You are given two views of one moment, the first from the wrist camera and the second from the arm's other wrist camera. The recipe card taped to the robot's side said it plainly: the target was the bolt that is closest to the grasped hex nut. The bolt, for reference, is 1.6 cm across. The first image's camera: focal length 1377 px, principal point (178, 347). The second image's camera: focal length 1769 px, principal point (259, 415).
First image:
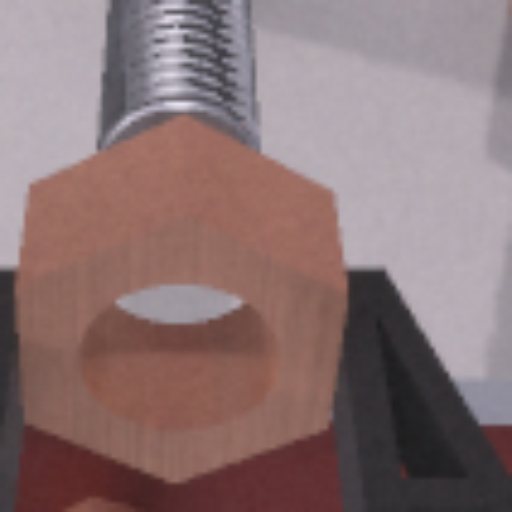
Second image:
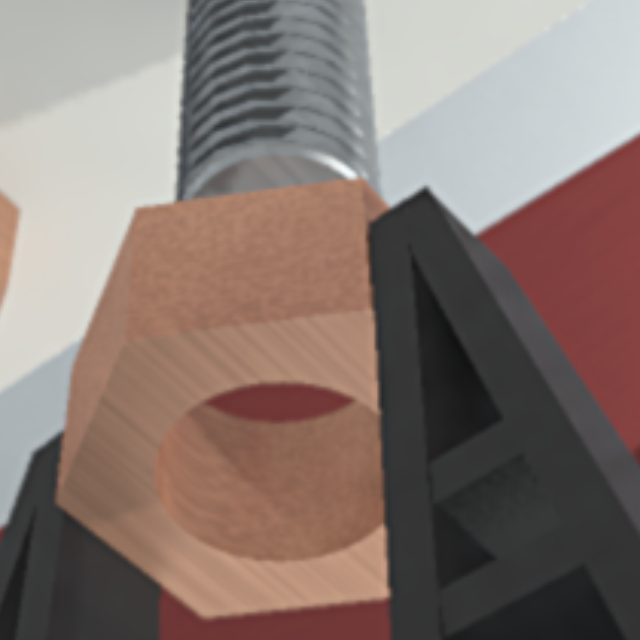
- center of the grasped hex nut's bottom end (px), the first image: (179, 254)
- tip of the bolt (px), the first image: (179, 173)
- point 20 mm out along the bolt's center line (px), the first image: (179, 315)
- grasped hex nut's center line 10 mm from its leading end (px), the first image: (179, 331)
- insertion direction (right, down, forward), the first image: [0.00, -0.68, 0.73]
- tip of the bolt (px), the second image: (278, 235)
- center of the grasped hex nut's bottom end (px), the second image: (278, 338)
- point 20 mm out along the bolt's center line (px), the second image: (280, 418)
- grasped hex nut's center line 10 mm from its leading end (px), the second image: (280, 437)
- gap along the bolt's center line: 11.9 mm
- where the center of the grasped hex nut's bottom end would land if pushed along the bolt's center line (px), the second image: (277, 234)
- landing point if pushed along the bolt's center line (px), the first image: (179, 174)
